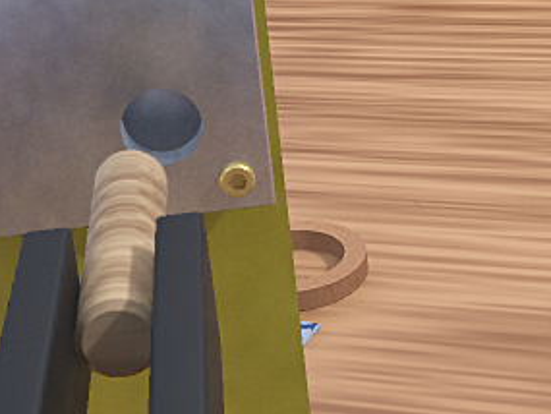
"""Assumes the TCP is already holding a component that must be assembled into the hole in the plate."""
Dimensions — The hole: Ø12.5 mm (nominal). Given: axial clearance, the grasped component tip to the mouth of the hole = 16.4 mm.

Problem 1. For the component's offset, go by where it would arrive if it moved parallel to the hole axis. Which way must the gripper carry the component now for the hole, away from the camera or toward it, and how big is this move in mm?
Toward the camera, 1.6 mm.

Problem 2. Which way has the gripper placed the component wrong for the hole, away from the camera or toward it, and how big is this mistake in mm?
Away from the camera, 1.6 mm.

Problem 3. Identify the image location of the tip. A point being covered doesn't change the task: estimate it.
(131, 180)

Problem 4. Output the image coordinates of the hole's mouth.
(161, 127)

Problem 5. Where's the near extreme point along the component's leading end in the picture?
(132, 153)

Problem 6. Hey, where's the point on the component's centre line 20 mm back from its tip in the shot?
(126, 244)

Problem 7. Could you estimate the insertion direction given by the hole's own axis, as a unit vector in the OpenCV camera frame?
[-0.06, -0.30, 0.95]

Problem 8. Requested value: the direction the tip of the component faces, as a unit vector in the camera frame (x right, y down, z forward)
[-0.06, -0.30, 0.95]

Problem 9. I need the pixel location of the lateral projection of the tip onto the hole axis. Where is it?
(160, 171)

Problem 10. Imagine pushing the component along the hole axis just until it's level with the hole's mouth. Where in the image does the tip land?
(134, 136)
